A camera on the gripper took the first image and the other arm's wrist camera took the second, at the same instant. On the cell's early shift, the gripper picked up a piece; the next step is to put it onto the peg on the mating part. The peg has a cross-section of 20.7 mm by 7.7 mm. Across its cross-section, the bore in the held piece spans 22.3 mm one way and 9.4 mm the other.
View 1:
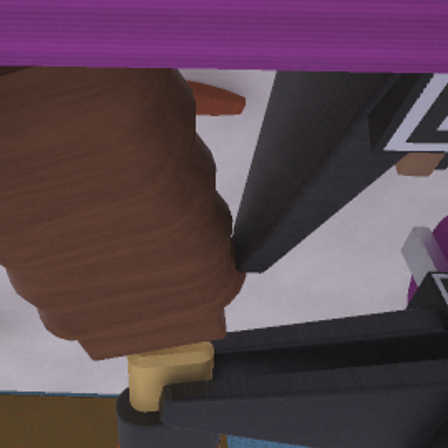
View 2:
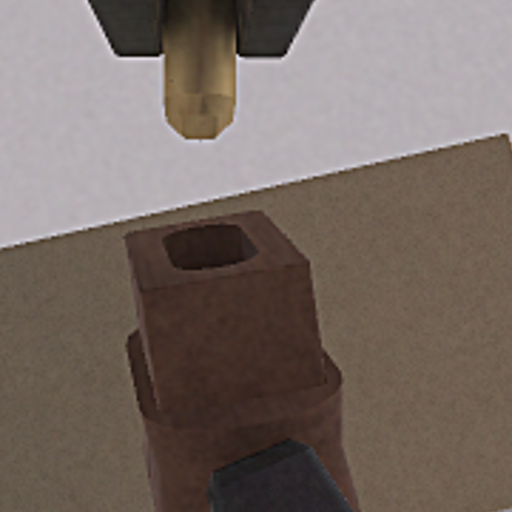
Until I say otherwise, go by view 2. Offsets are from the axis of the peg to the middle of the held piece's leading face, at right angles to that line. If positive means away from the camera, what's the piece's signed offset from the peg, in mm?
+3.5 mm
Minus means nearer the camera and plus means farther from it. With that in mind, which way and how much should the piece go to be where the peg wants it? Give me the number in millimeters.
-3.5 mm
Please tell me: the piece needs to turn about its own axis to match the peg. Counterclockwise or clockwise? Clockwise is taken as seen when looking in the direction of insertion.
counterclockwise
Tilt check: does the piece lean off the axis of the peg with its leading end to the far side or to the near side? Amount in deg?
near side, 17 degrees
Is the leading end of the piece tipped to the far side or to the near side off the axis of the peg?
near side
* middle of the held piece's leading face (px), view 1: (155, 316)
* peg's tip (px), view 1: (170, 347)
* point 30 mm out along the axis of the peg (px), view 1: (171, 253)
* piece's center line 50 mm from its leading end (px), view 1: (73, 167)
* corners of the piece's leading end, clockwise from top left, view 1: (91, 296), (220, 269), (227, 338), (91, 362)
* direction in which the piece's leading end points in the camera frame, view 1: [0.32, 0.47, 0.82]
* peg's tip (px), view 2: (199, 128)
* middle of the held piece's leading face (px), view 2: (207, 245)
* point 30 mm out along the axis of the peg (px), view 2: (197, 404)
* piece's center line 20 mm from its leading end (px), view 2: (234, 414)
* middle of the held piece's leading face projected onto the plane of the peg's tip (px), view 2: (208, 133)
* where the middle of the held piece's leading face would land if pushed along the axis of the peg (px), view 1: (156, 352)
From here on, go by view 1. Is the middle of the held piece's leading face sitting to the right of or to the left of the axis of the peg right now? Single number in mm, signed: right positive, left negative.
-3.4
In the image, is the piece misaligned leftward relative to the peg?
Yes
